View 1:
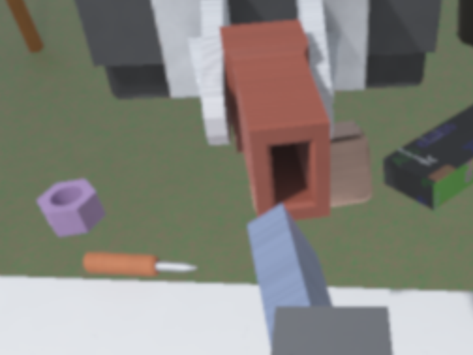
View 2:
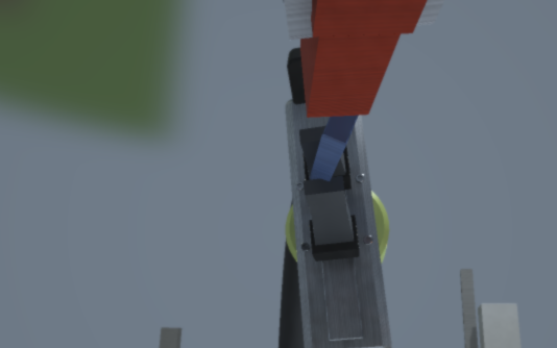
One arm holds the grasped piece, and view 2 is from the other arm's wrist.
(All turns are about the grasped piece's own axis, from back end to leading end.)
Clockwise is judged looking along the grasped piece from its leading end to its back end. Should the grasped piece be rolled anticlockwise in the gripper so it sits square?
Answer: Yes
